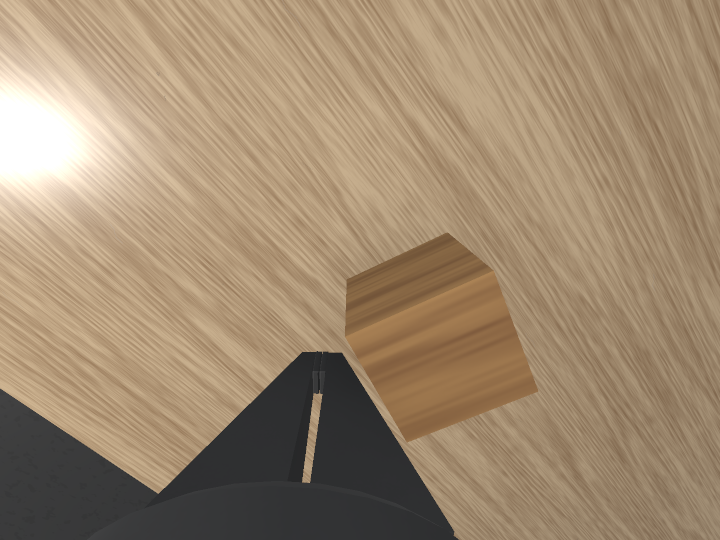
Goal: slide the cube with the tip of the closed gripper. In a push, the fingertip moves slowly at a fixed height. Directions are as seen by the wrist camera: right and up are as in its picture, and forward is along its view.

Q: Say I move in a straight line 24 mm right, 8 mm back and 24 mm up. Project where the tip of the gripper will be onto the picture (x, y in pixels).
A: (378, 305)

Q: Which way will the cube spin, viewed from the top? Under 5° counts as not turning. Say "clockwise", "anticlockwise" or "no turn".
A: clockwise

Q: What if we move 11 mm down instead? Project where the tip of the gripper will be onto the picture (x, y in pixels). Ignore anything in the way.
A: (322, 388)

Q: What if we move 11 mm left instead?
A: (295, 361)
